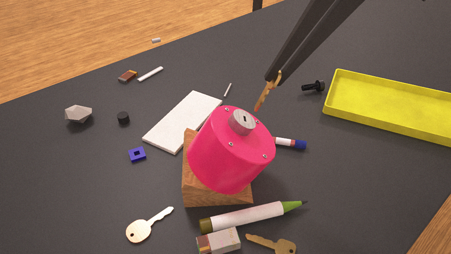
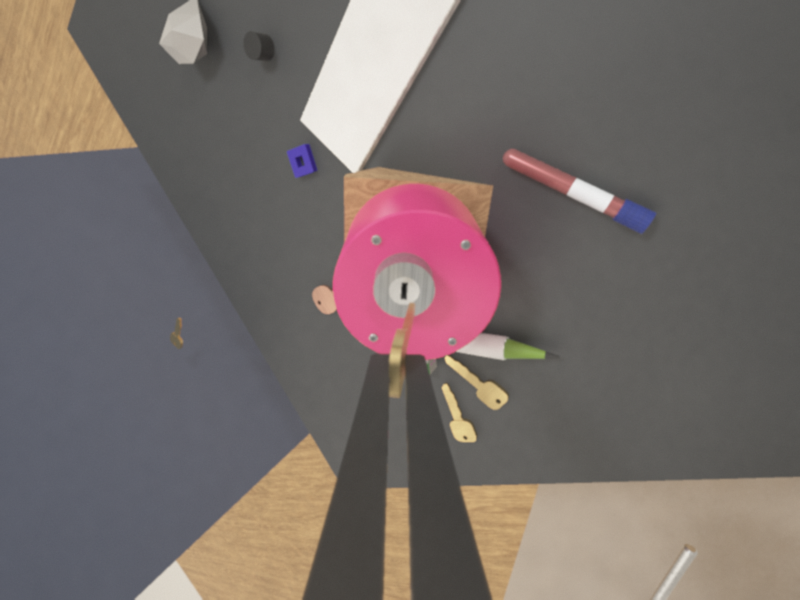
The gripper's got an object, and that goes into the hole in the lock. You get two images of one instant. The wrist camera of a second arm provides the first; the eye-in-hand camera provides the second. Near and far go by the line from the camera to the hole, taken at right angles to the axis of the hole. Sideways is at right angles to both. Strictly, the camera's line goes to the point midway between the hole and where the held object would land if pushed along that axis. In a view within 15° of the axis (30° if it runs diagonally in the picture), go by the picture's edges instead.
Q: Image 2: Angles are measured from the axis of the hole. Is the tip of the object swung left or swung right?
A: It's swung right.
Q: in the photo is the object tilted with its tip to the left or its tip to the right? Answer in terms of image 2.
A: right
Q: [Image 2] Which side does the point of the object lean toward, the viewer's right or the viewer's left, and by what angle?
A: The viewer's right, 7.8°
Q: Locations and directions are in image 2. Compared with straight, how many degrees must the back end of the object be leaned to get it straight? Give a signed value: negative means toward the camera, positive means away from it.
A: +3.6°
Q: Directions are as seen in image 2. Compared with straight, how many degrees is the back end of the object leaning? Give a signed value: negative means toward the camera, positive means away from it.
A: -3.6°
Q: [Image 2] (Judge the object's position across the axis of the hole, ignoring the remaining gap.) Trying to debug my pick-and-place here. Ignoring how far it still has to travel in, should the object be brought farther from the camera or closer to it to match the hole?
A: Closer
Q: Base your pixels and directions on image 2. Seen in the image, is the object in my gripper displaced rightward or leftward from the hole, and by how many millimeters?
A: Rightward, 3 mm
